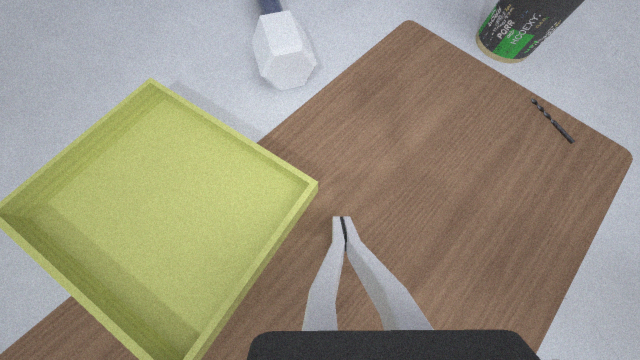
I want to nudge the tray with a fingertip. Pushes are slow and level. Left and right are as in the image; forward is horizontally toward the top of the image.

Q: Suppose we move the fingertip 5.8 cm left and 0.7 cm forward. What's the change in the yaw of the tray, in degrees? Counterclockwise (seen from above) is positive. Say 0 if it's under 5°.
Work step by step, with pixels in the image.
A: The push goes from (341, 224) to (252, 213).
In the image, it goes mostly left.
The center of mass is at (172, 203). Projected to the push's height, it's at (166, 201).
The push's line passes through the center of mass.
Pushing left, through the center of mass, slides it with almost no turn.
Answer: 0

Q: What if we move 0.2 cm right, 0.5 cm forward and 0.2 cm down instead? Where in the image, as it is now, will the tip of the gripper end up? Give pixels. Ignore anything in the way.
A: (343, 217)

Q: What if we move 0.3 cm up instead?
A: (341, 223)

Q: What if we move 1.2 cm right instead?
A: (359, 224)
